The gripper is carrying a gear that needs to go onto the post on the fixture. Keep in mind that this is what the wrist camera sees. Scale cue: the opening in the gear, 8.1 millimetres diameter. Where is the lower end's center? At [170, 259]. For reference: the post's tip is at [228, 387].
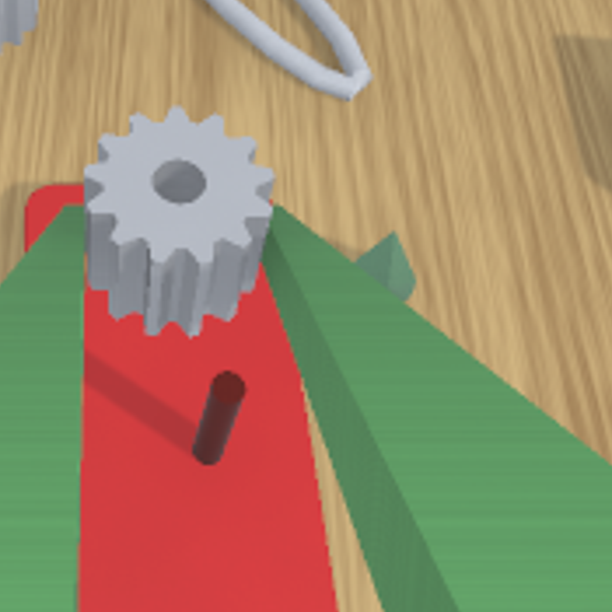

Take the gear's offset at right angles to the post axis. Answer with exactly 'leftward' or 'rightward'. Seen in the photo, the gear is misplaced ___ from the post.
leftward

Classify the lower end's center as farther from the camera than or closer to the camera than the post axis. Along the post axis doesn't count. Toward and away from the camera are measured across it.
Farther

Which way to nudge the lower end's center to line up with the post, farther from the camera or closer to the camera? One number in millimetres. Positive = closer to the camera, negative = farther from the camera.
+12.6

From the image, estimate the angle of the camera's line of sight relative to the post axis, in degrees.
25°

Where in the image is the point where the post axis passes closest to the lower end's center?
[241, 349]

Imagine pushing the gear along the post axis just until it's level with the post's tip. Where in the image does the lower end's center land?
[162, 300]

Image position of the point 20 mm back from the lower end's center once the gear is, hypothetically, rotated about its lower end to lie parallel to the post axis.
[182, 191]
